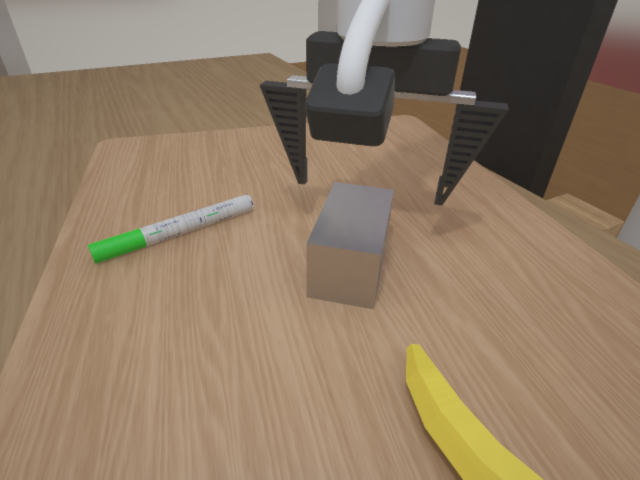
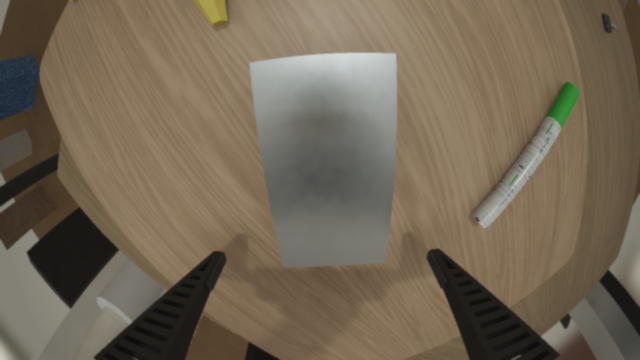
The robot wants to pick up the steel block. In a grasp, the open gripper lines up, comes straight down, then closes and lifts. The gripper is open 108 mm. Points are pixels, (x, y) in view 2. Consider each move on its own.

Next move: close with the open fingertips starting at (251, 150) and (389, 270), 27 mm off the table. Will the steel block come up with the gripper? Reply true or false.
false

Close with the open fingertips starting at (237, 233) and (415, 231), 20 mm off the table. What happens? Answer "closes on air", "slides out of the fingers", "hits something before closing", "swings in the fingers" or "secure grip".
slides out of the fingers

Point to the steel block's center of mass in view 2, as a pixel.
(328, 158)
